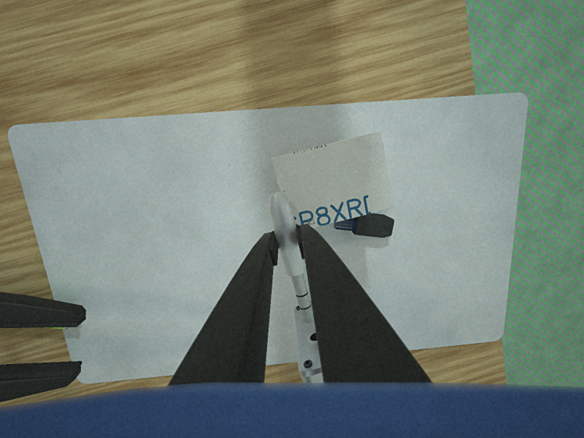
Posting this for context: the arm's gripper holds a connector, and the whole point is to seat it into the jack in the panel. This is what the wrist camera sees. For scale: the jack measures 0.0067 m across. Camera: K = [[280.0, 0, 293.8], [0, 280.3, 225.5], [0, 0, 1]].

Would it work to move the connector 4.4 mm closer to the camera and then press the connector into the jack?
No. Tilt the connector's rear end 6° left and 4° farther from the camera, pivoting on its leading end. Then make that move, and guide it straight in.
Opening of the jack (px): (315, 336)
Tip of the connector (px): (308, 320)
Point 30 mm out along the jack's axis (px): (296, 287)
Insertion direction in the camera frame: [0.34, 0.91, 0.22]
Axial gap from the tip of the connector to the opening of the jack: 7.7 mm
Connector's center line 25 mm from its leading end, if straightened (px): (293, 279)
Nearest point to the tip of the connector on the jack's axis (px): (311, 324)
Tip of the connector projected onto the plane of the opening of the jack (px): (313, 332)
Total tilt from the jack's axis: 7°
